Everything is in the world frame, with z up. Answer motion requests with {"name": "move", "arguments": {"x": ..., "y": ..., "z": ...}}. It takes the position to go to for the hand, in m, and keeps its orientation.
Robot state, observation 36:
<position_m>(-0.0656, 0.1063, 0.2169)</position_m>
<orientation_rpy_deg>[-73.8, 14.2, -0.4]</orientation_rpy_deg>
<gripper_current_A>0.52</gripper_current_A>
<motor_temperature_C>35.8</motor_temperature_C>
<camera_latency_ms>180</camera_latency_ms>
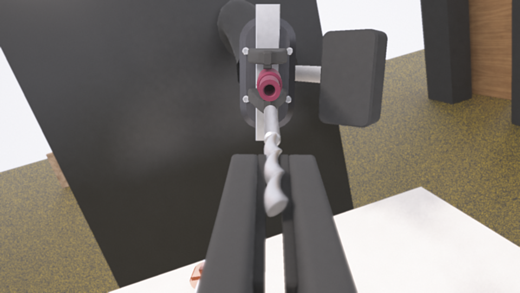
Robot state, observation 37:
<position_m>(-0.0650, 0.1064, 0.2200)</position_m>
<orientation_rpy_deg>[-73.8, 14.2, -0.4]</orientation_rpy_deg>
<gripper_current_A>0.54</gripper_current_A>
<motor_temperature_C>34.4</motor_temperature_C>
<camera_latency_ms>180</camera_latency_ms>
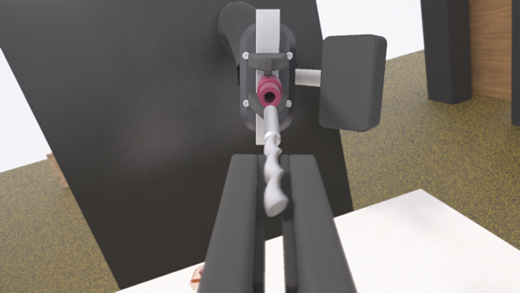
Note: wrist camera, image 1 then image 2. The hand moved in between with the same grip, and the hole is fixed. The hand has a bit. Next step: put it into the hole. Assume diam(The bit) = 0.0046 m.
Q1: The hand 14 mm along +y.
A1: {"name": "move", "arguments": {"x": -0.0650, "y": 0.1204, "z": 0.2200}}
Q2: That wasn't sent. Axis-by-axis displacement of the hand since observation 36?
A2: (0.0006, 0.0001, 0.0031)
